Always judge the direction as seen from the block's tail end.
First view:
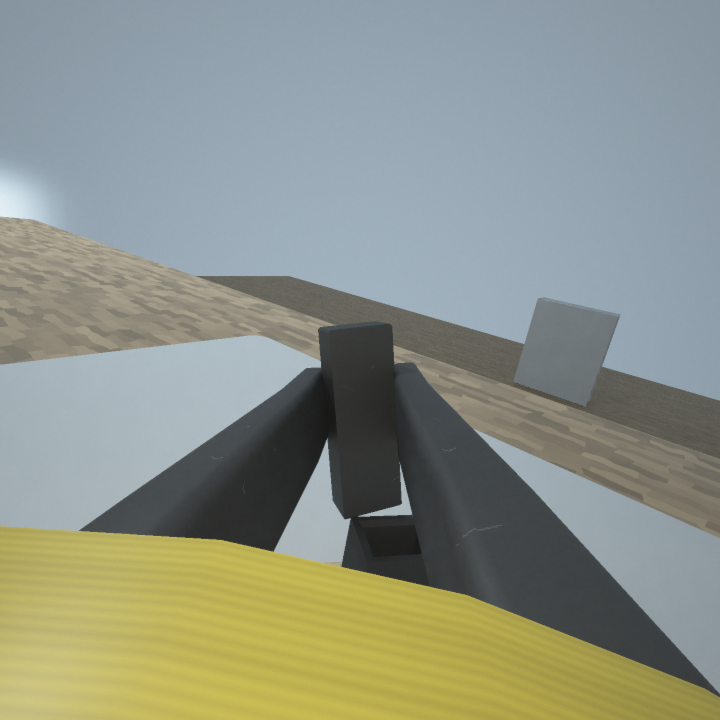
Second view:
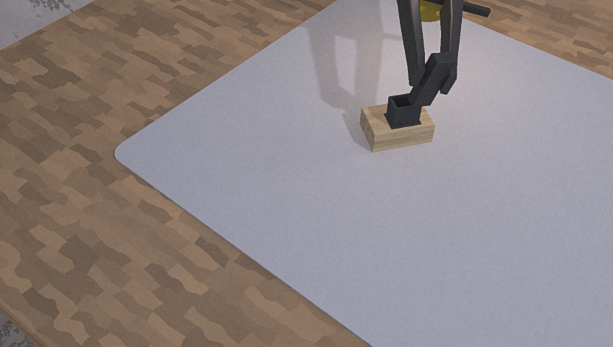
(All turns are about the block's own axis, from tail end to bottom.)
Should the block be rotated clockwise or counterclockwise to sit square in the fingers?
clockwise
